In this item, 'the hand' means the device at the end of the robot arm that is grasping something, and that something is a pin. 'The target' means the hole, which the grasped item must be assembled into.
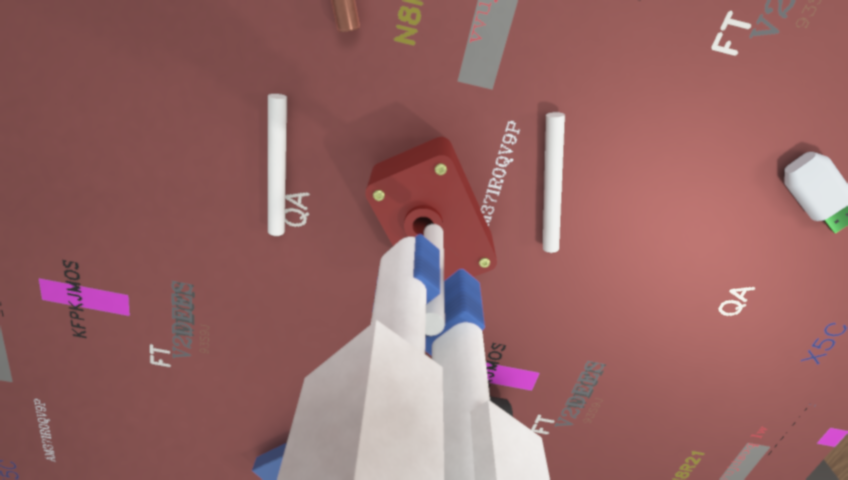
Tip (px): (433, 233)
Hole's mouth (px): (423, 226)
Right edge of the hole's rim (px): (434, 226)
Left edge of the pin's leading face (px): (424, 232)
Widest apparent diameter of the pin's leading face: 19 px
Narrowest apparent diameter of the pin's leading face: 17 px
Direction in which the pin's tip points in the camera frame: [0.03, -0.41, 0.91]
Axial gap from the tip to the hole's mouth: 12.1 mm
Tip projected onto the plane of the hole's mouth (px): (433, 219)
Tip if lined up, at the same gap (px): (422, 240)
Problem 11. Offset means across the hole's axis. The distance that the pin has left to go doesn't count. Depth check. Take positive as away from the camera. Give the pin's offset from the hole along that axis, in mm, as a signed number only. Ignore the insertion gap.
-3.4
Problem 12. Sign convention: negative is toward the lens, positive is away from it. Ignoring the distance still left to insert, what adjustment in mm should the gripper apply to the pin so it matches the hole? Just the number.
3.4
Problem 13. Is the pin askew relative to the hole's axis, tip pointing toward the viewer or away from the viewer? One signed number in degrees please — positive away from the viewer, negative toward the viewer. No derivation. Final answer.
+5
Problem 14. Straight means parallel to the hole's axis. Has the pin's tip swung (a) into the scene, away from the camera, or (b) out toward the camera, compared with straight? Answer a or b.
a
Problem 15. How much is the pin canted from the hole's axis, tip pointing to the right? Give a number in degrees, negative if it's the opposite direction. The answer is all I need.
0
